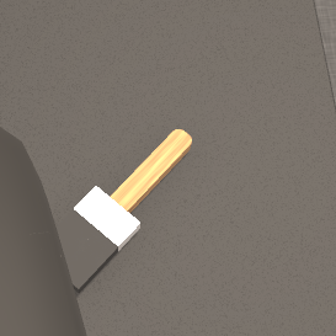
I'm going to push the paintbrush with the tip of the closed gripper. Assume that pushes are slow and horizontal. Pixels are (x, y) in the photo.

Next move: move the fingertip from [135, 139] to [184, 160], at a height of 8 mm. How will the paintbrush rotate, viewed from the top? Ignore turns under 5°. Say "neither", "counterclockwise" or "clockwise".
clockwise
